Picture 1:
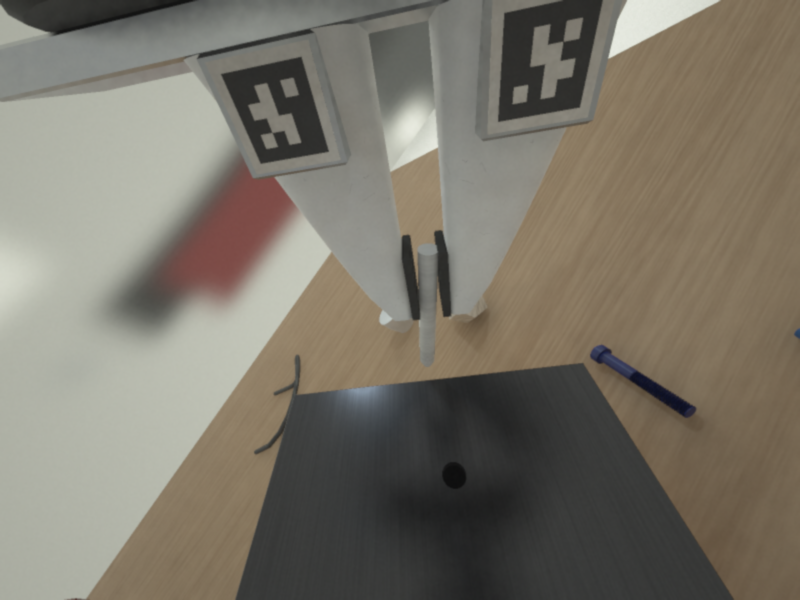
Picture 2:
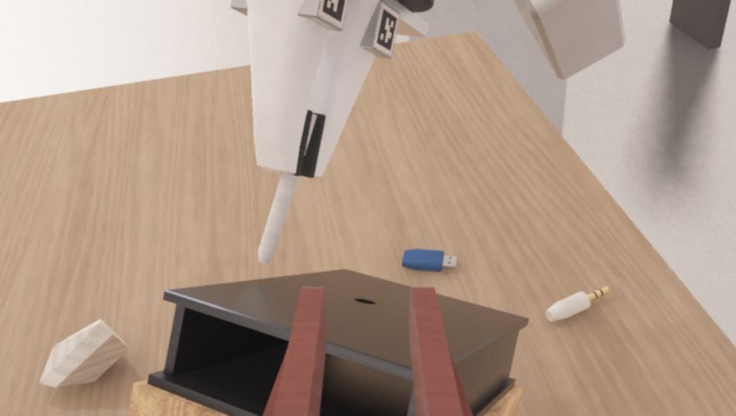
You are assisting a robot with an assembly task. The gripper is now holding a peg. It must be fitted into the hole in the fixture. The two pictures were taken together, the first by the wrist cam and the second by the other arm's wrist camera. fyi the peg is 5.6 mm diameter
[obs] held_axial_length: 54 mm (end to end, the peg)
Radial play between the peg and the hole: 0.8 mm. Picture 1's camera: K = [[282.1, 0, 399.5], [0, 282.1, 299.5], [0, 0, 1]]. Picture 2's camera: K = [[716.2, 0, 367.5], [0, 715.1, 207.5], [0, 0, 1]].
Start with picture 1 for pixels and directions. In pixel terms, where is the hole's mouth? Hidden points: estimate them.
(454, 474)
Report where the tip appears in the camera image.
(427, 363)
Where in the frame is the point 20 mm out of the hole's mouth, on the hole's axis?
(451, 446)
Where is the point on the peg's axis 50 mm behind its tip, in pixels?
(427, 260)
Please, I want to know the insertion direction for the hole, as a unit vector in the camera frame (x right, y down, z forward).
[0.16, 0.75, 0.64]
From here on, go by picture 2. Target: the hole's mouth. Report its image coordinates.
(365, 301)
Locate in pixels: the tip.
(263, 262)
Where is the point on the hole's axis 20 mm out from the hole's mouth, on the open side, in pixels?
(377, 241)
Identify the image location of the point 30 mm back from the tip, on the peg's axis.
(288, 178)
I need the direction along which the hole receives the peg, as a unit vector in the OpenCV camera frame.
[-0.20, 0.98, 0.06]
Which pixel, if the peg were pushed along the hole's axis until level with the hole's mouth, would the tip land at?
(260, 274)
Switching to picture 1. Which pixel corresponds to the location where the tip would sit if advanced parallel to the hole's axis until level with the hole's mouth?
(428, 369)
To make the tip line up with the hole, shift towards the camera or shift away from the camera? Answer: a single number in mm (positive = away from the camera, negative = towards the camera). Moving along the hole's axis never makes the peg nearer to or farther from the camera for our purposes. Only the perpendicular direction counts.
-38.1
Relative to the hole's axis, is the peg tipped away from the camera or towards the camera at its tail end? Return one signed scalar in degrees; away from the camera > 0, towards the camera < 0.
-4
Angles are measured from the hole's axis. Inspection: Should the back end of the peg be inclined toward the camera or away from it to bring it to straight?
The back end should be inclined 4° away from the camera.
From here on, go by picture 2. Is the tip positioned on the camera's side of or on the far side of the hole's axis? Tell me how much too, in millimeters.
far side, 13.6 mm
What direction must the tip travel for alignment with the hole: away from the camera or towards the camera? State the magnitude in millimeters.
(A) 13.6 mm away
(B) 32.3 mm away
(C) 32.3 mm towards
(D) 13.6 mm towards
D
